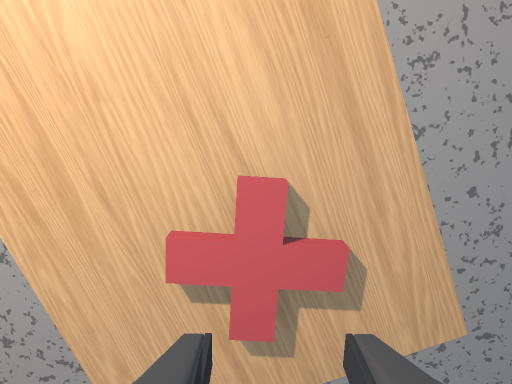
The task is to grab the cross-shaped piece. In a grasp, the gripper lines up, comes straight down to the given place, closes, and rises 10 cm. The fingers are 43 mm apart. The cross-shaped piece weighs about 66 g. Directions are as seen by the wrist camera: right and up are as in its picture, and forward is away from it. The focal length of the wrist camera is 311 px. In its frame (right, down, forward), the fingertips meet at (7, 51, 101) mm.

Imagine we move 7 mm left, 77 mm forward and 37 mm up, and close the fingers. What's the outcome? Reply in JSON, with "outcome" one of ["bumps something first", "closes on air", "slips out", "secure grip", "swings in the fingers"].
{"outcome": "closes on air"}
